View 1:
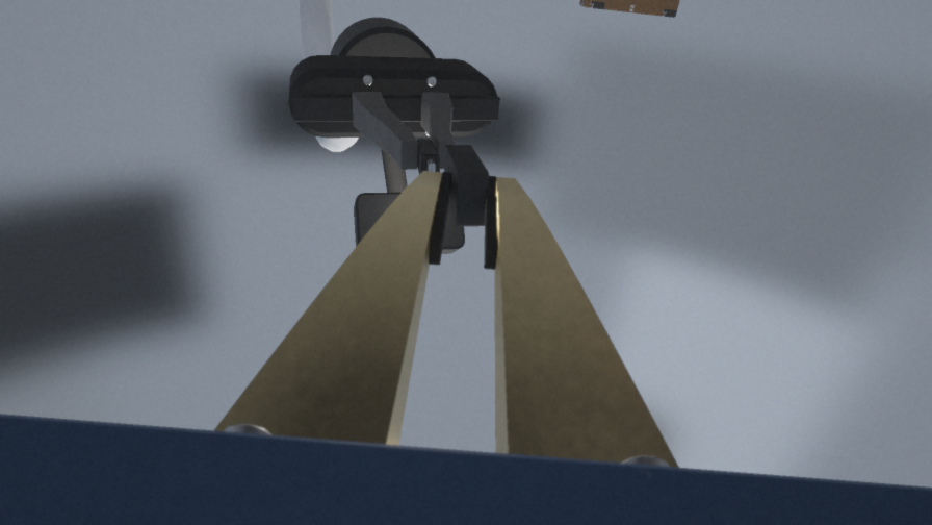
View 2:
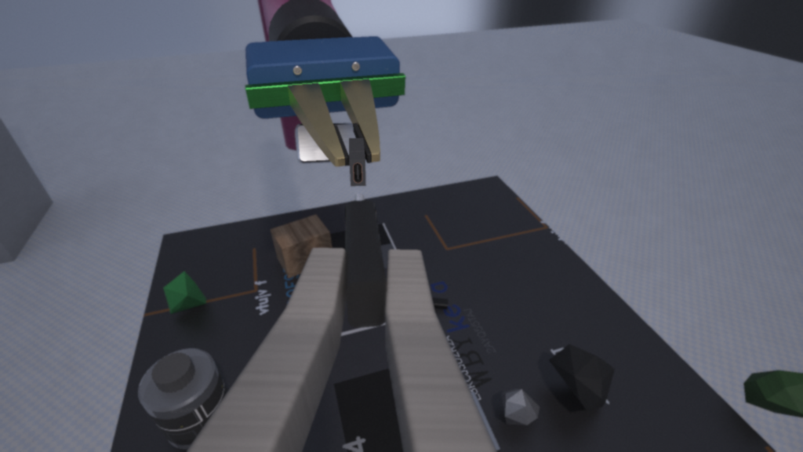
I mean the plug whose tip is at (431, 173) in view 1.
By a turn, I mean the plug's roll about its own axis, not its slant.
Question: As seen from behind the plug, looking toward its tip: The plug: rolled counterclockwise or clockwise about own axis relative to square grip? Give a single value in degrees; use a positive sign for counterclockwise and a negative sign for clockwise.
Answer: 0
